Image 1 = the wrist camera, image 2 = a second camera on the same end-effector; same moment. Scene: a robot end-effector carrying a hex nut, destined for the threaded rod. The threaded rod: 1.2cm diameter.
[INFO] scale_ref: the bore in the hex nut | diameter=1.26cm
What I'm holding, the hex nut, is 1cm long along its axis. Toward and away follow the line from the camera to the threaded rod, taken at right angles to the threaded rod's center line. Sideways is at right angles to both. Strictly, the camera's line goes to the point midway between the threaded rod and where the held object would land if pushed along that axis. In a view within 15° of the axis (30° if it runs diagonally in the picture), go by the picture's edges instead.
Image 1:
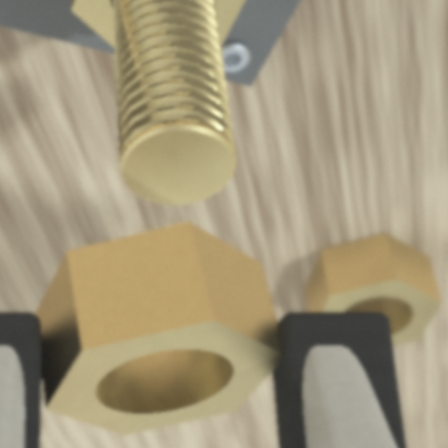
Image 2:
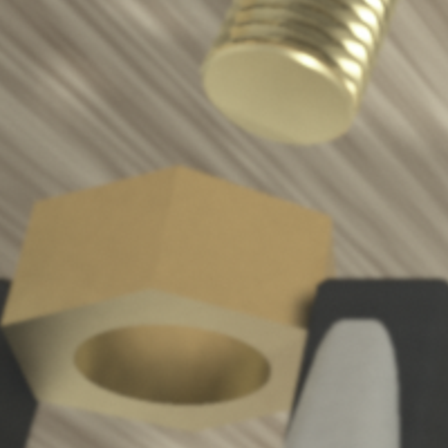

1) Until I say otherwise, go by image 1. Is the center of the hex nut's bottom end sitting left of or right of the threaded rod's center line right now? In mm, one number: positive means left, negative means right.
3.9

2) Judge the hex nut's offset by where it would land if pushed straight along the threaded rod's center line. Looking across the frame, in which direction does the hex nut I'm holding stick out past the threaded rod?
To the left.

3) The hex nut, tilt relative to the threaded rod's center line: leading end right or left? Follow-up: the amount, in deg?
7 degrees left

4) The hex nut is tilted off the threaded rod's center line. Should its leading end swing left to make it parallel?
No

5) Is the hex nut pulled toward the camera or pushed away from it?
pushed

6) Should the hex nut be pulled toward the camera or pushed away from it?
pulled

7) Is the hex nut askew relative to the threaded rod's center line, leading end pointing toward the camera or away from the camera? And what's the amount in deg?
7 degrees toward
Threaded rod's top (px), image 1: (177,168)
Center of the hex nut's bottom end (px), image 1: (145,287)
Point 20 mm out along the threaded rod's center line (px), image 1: (191,333)
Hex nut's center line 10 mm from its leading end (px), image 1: (164,381)
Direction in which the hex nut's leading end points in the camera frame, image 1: [-0.13, -0.83, 0.55]
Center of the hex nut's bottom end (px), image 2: (197,246)
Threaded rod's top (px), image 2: (278,99)
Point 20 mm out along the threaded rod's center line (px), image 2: (192,304)
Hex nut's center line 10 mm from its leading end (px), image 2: (175,364)
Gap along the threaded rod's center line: 12.4 mm
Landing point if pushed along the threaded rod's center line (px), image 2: (249,127)
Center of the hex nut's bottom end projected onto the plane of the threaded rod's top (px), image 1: (140,191)
